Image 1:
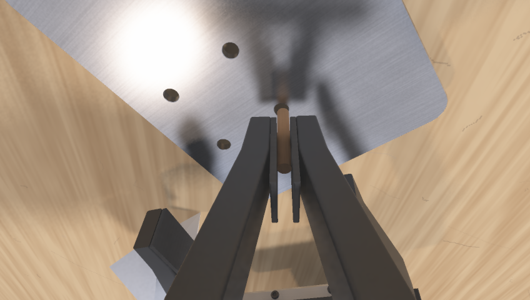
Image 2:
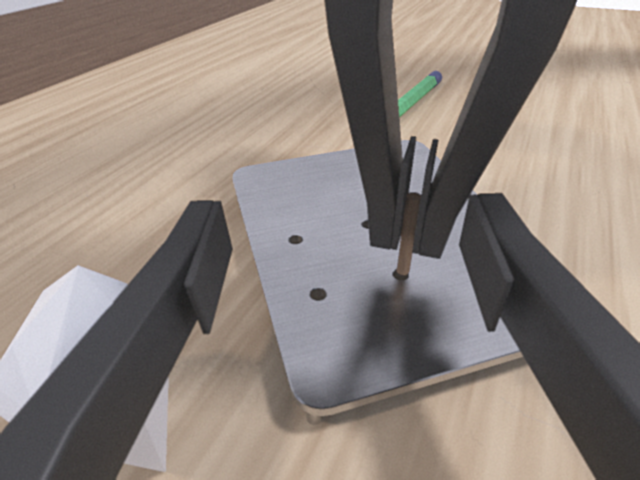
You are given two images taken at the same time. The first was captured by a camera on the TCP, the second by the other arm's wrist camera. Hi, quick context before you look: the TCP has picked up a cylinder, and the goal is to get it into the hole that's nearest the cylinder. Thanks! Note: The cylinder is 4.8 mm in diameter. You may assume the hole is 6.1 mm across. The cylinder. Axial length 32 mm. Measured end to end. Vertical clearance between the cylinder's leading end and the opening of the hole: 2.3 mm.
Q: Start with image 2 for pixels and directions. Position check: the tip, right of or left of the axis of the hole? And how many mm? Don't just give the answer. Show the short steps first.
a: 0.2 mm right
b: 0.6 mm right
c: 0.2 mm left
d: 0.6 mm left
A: Tip at (403, 270), hole at (400, 274)
Gap along the axis ≈ 2.3 mm
Pushed straight in, it lands at (402, 274)
Its miss has a component of 1.8 px right
Scale that way ≈ 2.79 px/mm
Offset = 1.8 / 2.79 = 0.6 mm
Answer: b
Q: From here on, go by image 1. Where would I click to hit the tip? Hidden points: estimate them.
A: (283, 113)
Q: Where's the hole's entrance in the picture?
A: (281, 109)
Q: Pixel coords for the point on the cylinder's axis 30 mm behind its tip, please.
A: (284, 164)
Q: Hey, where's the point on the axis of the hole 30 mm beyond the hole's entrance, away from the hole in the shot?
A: (282, 159)
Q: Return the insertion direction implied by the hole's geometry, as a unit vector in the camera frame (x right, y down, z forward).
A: [0.03, -0.65, 0.76]
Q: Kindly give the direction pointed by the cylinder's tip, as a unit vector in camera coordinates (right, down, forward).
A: [0.03, -0.65, 0.76]
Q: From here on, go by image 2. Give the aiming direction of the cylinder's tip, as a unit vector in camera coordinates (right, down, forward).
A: [0.02, 0.77, 0.64]
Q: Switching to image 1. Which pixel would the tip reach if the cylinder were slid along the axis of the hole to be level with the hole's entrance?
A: (282, 109)
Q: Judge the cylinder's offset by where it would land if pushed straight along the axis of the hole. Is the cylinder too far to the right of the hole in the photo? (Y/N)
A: Y
